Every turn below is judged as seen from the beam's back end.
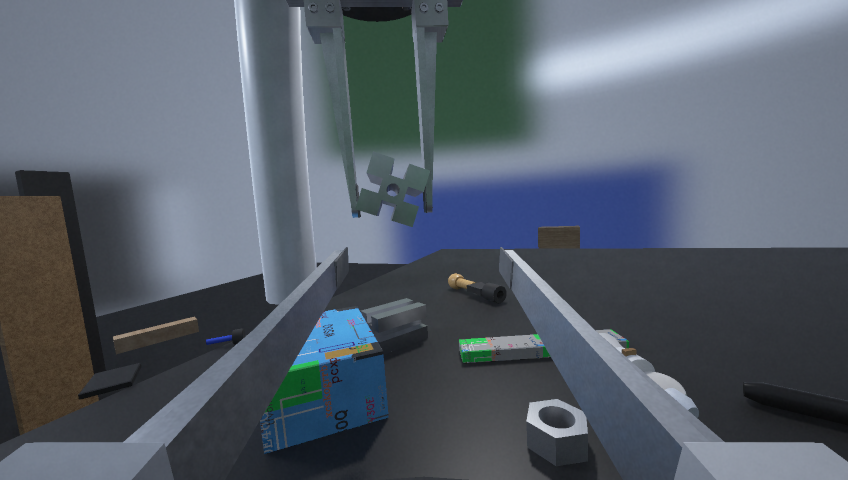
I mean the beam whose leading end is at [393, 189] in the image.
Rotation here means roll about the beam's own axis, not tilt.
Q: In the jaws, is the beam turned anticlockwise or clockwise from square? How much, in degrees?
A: 22° anticlockwise
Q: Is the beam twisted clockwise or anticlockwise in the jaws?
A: anticlockwise
